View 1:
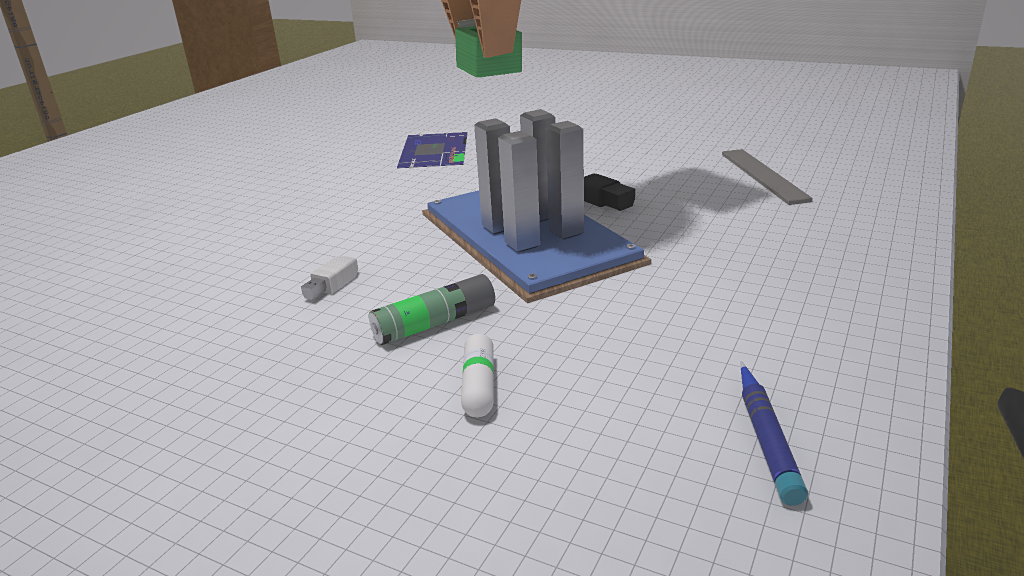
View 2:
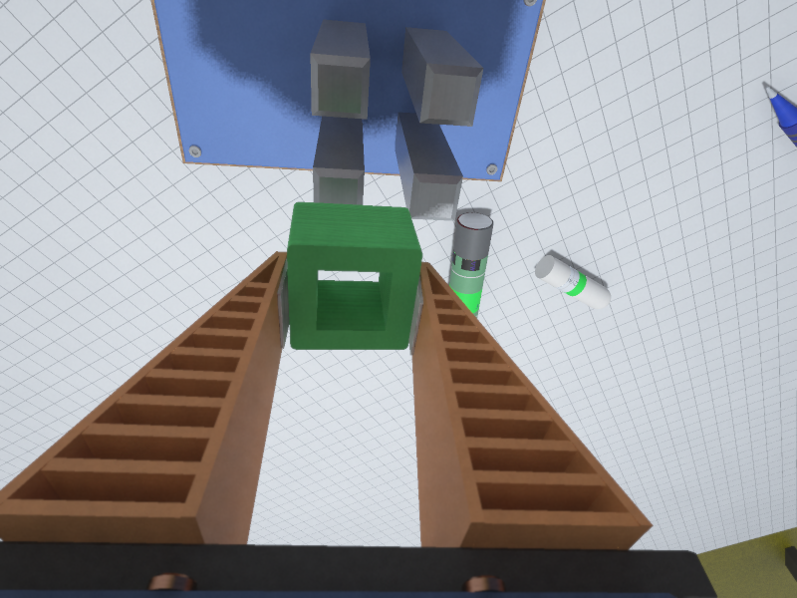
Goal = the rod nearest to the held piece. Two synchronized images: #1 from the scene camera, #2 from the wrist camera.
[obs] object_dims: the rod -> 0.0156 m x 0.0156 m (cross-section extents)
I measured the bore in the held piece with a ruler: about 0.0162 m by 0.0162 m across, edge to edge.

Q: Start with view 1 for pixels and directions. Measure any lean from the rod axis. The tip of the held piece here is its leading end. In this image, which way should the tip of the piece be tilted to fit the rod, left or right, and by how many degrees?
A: Right, 3 degrees
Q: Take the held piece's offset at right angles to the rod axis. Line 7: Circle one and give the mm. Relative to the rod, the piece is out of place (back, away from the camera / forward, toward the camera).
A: Forward, toward the camera, 4.1 mm
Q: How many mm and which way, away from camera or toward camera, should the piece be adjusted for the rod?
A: 4.1 mm away from the camera.
